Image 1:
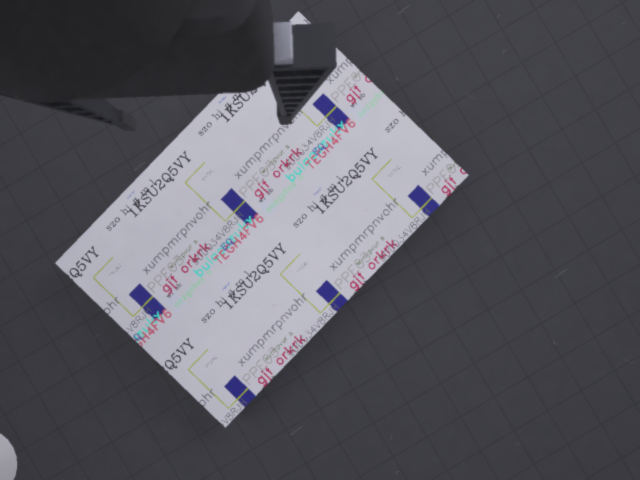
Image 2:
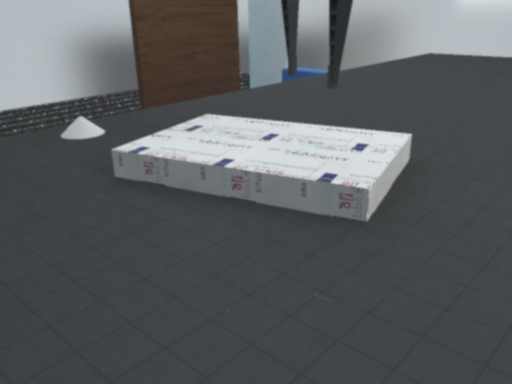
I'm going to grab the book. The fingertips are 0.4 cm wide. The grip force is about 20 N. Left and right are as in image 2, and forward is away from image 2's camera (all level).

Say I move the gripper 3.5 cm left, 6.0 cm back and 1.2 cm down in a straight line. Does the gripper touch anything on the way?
No
